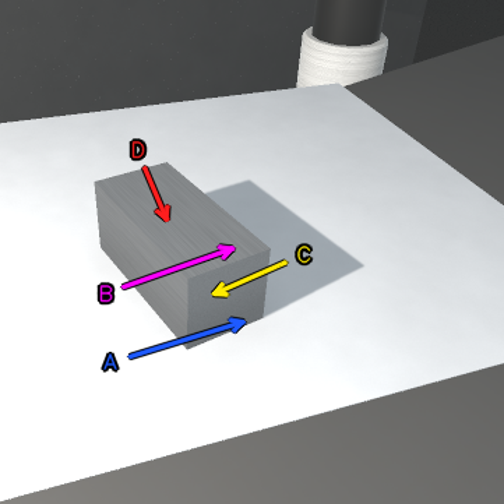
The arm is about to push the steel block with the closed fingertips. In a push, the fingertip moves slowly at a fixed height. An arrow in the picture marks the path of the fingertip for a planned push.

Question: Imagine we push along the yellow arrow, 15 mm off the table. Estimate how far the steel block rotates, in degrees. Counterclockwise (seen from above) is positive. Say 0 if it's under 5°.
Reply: -29
